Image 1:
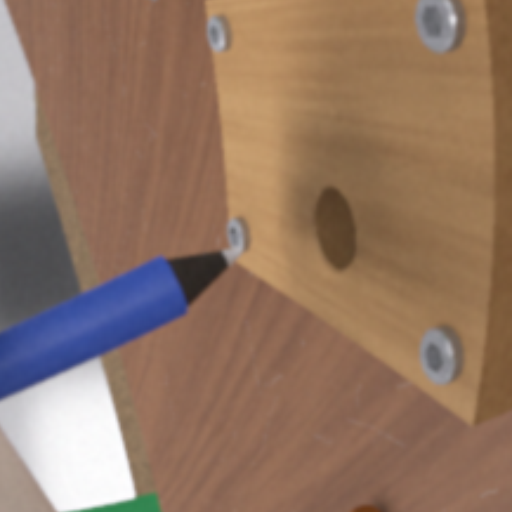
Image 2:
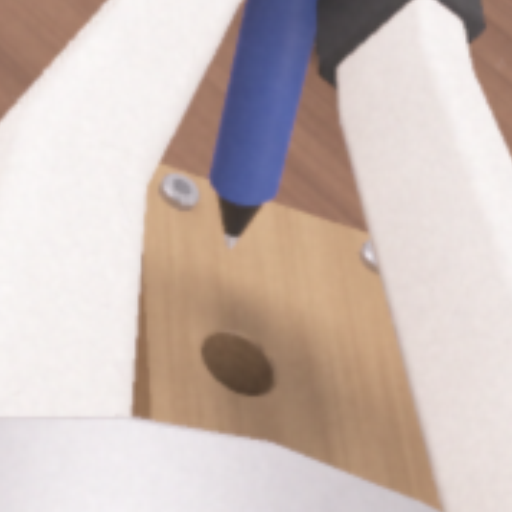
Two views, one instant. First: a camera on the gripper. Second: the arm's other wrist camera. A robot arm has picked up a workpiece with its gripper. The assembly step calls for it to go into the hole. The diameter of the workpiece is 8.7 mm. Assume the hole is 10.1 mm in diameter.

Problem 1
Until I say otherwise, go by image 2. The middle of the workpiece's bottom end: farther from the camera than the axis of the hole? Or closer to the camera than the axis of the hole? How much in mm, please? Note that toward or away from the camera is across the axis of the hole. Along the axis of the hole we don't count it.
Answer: 8 mm farther
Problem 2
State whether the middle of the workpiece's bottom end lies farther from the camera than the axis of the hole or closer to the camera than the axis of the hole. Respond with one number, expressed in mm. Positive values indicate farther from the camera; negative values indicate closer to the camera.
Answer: 8
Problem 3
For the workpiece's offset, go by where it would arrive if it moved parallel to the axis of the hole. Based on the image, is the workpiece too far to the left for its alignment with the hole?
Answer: Yes
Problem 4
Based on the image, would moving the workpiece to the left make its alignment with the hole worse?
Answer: Yes
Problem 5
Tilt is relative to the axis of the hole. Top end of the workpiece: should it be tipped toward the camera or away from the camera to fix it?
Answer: away
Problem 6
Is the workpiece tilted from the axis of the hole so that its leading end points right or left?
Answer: right
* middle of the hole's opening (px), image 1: (332, 229)
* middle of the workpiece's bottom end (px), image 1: (240, 250)
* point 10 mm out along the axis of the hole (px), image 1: (263, 243)
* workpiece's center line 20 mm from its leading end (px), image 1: (110, 315)
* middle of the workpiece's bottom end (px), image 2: (229, 246)
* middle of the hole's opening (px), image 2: (239, 362)
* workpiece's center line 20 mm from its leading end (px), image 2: (257, 120)
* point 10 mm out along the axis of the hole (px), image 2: (277, 311)
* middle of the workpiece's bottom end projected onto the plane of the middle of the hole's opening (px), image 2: (202, 285)
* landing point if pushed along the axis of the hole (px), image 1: (289, 240)
